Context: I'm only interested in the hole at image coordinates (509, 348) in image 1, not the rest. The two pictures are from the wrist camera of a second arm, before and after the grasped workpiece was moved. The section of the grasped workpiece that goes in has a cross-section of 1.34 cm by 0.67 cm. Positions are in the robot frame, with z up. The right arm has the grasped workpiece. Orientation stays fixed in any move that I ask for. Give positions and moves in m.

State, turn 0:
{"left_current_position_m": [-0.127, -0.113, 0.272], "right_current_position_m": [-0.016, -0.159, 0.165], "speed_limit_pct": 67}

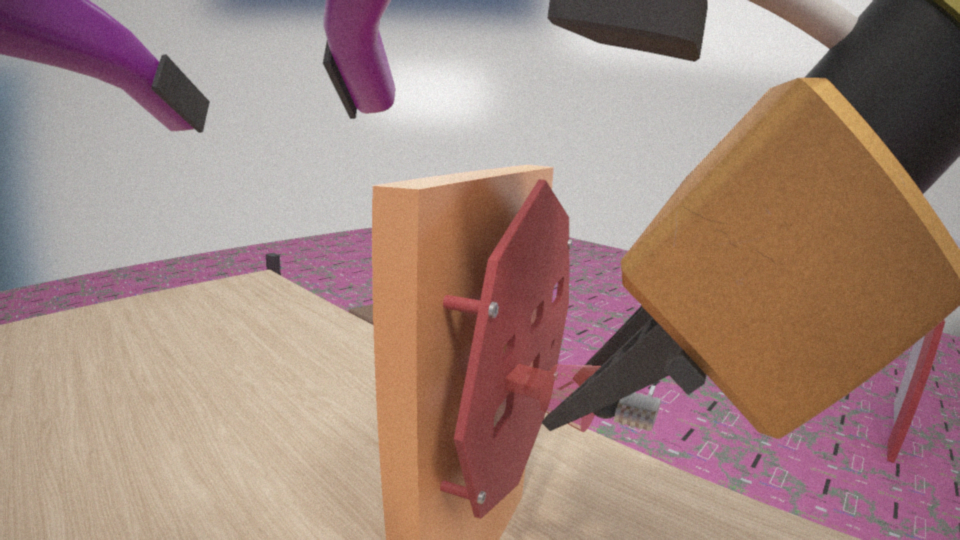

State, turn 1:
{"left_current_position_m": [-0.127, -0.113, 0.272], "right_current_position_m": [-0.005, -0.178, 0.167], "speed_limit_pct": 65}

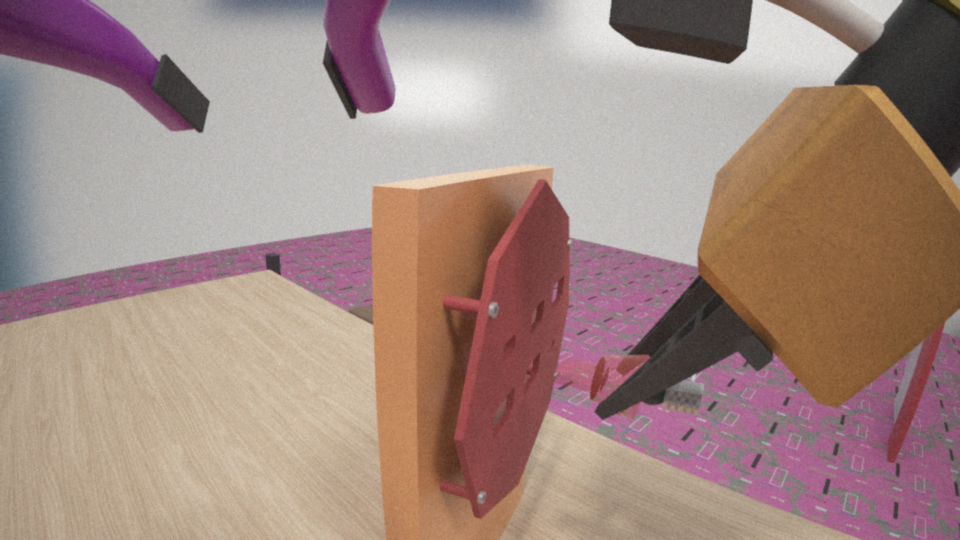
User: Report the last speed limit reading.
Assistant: 65%

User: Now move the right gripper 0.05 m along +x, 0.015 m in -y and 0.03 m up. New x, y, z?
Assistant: [0.045, -0.193, 0.197]

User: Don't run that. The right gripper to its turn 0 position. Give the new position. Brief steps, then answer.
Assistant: Now at [-0.005, -0.178, 0.167]
Move by [-0.011, 0.019, -0.002]
x: -0.005 - 0.011 = -0.016
y: -0.178 + 0.019 = -0.159
z: 0.167 - 0.002 = 0.165
Final answer: [-0.016, -0.159, 0.165]
